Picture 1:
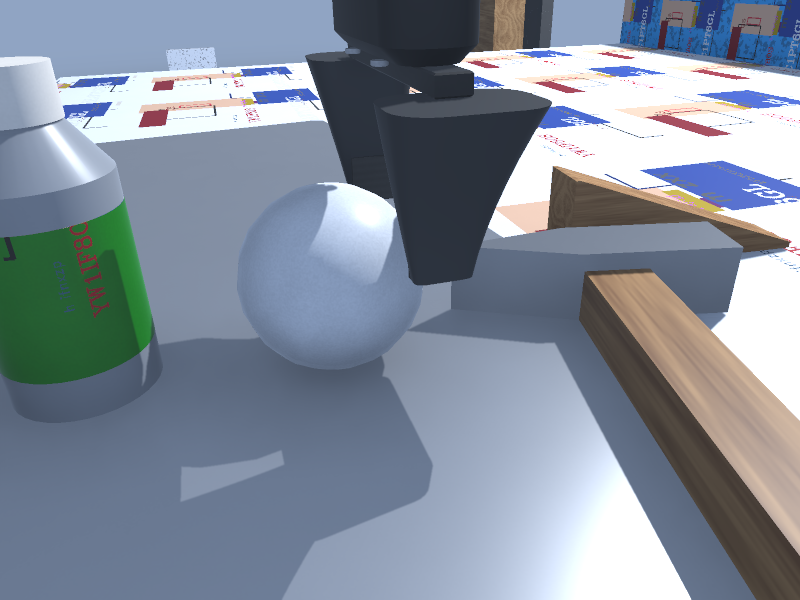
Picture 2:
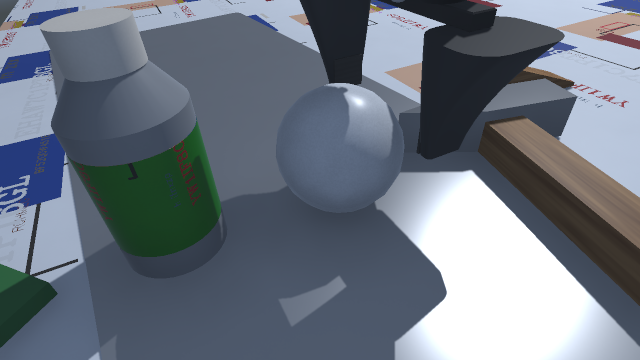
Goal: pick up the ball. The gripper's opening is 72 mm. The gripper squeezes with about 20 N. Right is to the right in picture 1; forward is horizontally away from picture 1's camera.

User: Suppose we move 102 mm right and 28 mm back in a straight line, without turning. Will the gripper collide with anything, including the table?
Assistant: No
